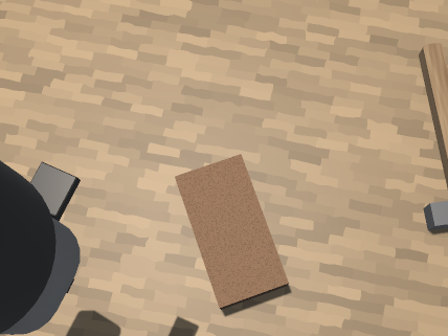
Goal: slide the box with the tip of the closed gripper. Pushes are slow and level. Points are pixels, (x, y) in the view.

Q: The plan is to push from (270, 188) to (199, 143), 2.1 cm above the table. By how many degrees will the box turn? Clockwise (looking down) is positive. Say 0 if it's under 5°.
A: -16
